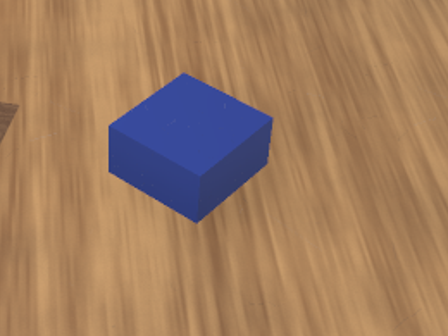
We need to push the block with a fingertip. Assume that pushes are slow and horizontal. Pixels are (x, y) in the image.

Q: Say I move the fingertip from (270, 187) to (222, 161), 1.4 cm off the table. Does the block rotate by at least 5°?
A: No.
